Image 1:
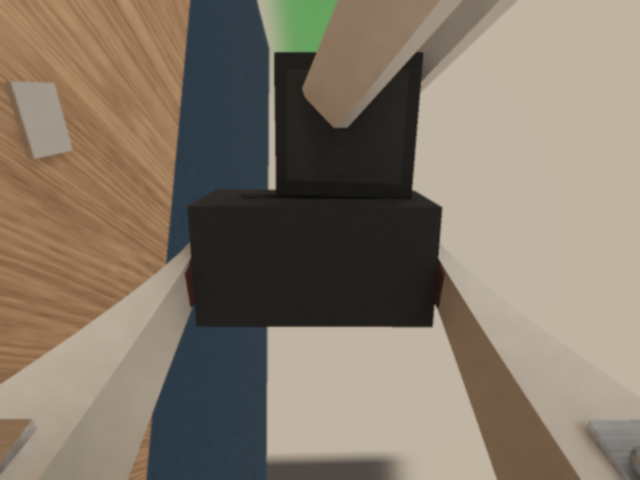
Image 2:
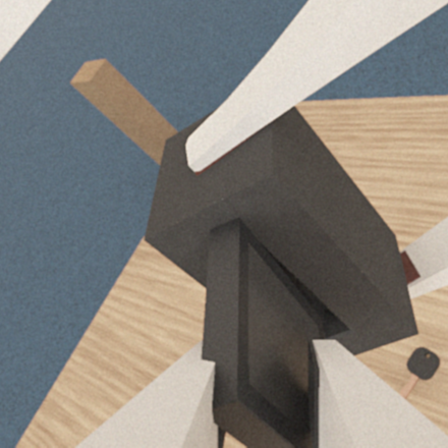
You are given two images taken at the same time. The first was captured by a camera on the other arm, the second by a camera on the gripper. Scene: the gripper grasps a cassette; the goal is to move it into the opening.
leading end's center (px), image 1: (343,194)
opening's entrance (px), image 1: (308,196)
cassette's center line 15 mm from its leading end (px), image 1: (344,150)
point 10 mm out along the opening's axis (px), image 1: (307,166)
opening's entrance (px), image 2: (296,298)
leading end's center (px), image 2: (271,277)
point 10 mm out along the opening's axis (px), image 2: (297,331)
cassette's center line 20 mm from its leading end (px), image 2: (274,345)
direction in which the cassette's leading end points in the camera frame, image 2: [-0.03, -0.67, 0.74]
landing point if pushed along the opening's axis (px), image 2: (271,275)
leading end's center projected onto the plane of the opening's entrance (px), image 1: (343,196)
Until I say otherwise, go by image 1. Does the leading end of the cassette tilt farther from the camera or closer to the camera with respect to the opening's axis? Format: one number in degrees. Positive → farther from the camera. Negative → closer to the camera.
2
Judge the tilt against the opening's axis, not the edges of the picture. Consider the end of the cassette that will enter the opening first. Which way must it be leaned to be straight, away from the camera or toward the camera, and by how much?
Toward the camera, 2°
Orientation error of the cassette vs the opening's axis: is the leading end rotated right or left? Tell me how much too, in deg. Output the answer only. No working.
1 deg left
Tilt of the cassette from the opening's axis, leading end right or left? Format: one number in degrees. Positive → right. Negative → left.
-1
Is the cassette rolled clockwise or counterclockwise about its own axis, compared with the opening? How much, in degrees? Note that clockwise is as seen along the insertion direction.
6 deg clockwise
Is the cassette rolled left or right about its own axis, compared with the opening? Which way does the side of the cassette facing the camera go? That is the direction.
left
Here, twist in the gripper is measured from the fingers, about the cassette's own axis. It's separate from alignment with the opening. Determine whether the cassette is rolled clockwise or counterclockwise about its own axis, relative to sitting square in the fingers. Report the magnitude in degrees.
28 deg counterclockwise
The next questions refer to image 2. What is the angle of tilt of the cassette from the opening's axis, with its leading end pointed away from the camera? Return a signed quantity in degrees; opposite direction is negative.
2
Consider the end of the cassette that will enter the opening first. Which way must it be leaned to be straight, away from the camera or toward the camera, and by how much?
Toward the camera, 2°
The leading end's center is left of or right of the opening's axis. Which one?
left
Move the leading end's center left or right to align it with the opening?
right
